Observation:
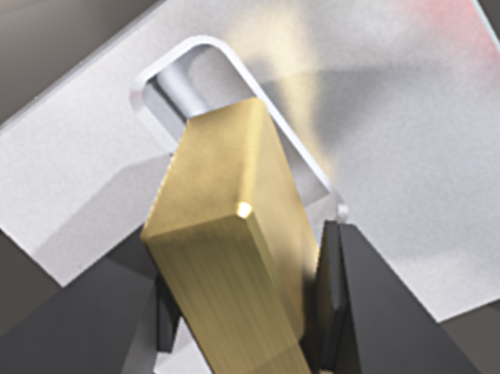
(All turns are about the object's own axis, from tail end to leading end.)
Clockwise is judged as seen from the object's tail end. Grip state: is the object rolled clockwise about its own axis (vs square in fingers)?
No
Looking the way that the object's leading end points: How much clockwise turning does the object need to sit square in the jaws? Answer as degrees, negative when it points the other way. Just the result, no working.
24
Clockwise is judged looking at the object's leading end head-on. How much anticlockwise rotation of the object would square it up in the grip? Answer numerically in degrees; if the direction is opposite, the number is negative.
24
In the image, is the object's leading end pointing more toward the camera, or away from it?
Away
